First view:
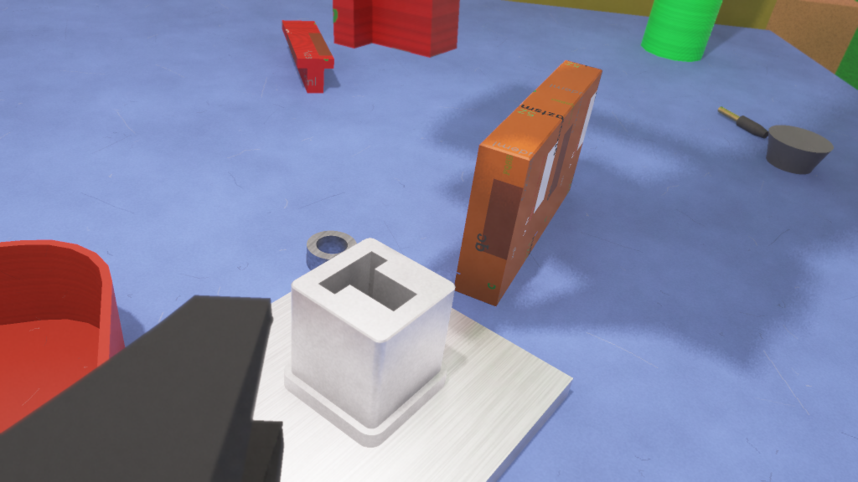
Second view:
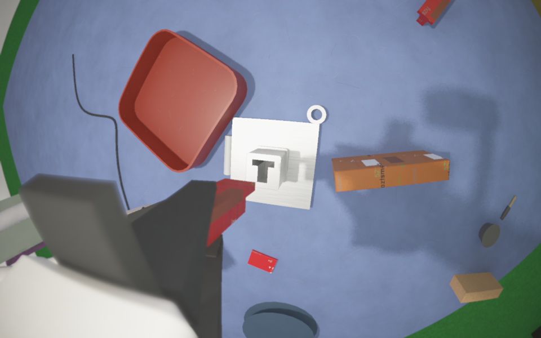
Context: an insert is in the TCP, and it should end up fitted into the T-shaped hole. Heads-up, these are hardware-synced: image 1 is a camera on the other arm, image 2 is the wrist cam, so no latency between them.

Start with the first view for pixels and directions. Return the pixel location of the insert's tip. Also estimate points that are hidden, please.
[403, 43]
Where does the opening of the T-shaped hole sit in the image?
[375, 284]
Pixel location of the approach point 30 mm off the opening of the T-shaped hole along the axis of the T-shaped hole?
[384, 185]
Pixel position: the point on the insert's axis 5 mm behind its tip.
[404, 18]
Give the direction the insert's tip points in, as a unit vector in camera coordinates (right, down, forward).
[-0.04, 0.85, 0.52]
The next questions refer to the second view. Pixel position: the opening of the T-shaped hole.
[262, 171]
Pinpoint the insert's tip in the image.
[239, 195]
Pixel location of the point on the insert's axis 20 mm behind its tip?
[227, 203]
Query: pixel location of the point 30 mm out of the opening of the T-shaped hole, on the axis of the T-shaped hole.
[253, 180]
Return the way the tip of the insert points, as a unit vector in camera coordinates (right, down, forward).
[0.21, -0.12, 0.97]
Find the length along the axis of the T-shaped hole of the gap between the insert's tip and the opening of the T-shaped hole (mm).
64.5
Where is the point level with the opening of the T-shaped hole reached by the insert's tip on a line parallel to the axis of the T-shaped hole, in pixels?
[263, 172]
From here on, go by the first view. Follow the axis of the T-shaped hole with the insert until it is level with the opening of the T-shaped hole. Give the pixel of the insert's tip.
[380, 283]
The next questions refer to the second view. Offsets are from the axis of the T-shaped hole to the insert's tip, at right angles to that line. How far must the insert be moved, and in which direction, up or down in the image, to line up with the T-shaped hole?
0.9 mm up
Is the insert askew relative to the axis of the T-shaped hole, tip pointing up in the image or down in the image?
Down
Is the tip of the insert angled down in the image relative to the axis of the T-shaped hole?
Yes
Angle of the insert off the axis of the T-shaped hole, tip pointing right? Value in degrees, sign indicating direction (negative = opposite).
0
